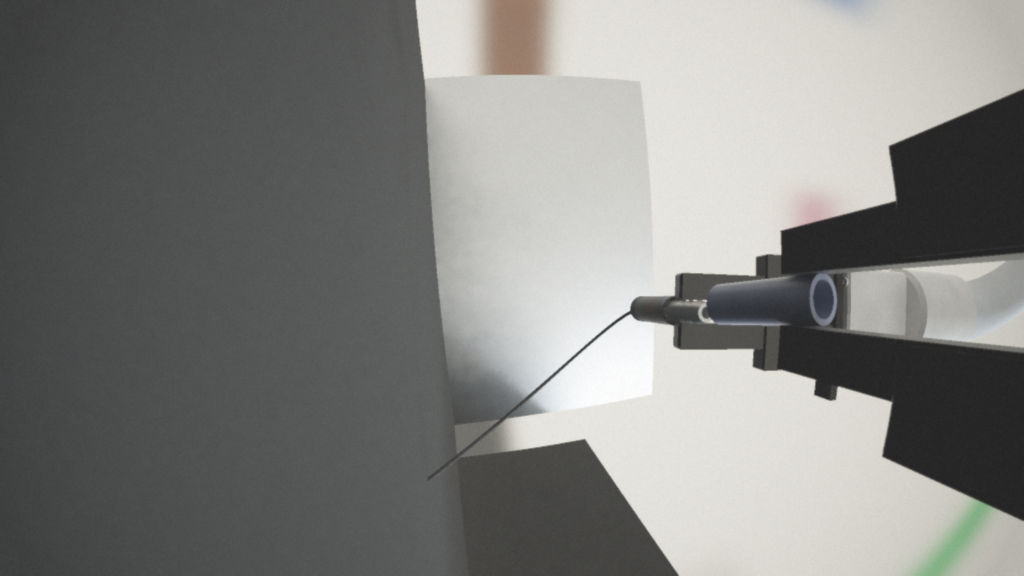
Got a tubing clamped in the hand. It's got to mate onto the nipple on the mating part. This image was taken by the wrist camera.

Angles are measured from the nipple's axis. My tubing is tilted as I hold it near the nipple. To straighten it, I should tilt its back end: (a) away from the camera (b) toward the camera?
b
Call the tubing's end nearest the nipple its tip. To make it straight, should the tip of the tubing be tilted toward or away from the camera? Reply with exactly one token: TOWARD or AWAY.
AWAY
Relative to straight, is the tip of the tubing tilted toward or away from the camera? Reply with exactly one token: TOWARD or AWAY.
TOWARD
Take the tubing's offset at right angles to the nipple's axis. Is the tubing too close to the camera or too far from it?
Too close
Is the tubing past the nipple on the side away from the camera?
No
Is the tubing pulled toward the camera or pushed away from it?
pulled
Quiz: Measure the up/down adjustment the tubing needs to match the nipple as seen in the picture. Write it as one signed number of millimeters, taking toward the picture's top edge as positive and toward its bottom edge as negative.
-3.4 mm
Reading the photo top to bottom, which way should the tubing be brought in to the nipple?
Toward the bottom
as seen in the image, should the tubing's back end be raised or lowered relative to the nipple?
it should be lowered.
